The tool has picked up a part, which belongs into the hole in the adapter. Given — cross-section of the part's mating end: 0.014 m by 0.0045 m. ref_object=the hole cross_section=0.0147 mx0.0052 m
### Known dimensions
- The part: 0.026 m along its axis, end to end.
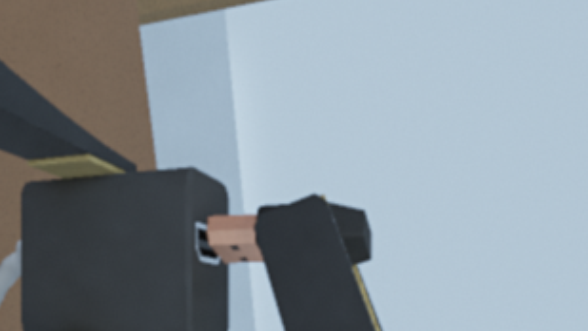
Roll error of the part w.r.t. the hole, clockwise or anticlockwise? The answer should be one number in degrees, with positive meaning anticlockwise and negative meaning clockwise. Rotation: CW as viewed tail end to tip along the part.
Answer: -16
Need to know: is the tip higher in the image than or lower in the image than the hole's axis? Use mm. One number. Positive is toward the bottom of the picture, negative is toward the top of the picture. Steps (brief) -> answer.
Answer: Tip at (217, 242), hole at (209, 244)
Gap along the axis ≈ 3.0 mm
Pushed straight in, it lands at (201, 243)
Its miss has a component of 1.3 px toward the top of the picture
Scale that way ≈ 5.38 px/mm
Offset = 1.3 / 5.38 = 0.2 mm
Final answer: -0.2
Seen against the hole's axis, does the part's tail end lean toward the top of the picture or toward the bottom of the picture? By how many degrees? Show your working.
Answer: Tip at (217, 242)
20 mm back along its center line: (330, 237)
If it were straight, that would be at (330, 237)
The difference has a component of 0.0 px toward the top of the picture
At about 5.87 px/mm, that's 0.0 / 5.87 = 0.0 mm
Its tail end leans asin(0.0 / 20) = 0° that way
Final answer: 0°
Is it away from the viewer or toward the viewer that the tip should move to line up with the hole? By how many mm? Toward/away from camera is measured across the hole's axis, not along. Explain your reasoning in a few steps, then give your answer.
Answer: Tip at (217, 242), hole at (209, 244)
Gap along the axis ≈ 3.0 mm
Pushed straight in, it lands at (201, 243)
Its miss has a component of 7.4 px toward the viewer
Scale that way ≈ 1.63 px/mm
Offset = 7.4 / 1.63 = 4.5 mm
Final answer: 4.5 mm away
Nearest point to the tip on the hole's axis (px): (224, 243)
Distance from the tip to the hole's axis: 4.5 mm
